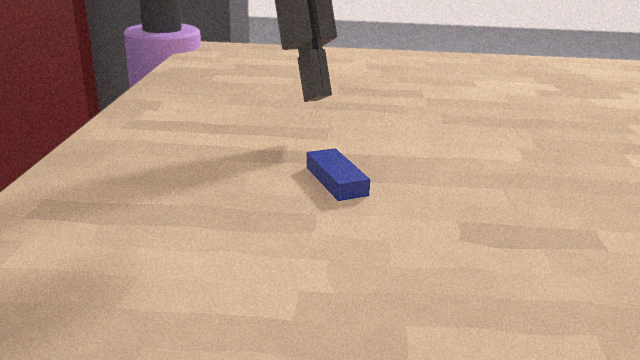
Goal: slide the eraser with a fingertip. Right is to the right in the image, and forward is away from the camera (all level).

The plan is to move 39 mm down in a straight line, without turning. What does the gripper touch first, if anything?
The table
